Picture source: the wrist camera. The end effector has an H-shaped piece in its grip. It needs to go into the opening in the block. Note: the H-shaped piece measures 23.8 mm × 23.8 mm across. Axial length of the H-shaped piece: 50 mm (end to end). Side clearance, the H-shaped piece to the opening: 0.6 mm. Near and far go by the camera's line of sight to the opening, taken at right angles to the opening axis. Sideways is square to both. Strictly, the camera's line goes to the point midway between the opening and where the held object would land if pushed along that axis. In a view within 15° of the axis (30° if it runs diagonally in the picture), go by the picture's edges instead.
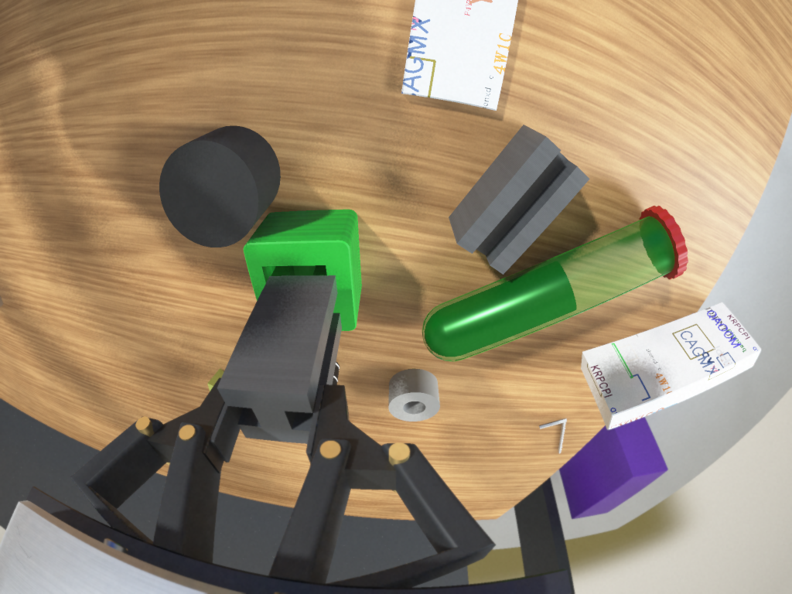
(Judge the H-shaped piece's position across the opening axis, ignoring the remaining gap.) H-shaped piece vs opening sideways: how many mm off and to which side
4 mm, right

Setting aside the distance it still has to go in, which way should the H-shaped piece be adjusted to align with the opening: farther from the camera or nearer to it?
Farther

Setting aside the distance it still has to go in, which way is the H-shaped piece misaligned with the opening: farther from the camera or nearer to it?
Nearer
